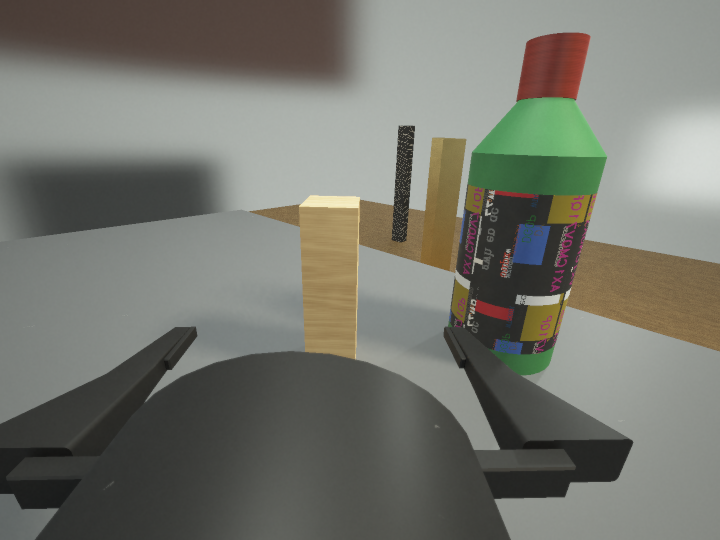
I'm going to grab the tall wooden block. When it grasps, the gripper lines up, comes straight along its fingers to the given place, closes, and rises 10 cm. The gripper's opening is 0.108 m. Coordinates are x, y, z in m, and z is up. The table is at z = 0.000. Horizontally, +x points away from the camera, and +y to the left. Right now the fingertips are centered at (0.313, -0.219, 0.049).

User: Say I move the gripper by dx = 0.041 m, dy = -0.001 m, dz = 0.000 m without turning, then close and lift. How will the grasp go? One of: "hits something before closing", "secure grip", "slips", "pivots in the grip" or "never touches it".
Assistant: secure grip
